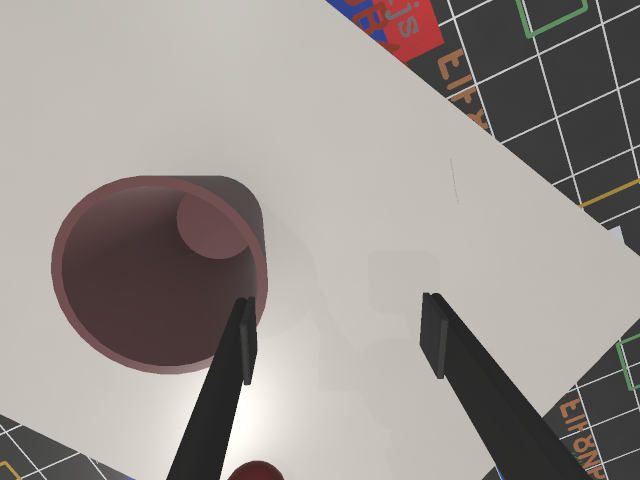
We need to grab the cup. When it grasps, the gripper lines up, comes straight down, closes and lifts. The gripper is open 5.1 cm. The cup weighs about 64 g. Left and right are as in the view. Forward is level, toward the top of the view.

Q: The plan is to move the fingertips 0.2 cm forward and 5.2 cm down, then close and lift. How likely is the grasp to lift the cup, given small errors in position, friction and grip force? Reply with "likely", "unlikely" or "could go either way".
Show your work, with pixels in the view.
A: Open fingertips: (270, 262) and (388, 259)
Their height above the table: 6.3 cm
Way in: a finger hits the cup at (261, 269).
Answer: unlikely
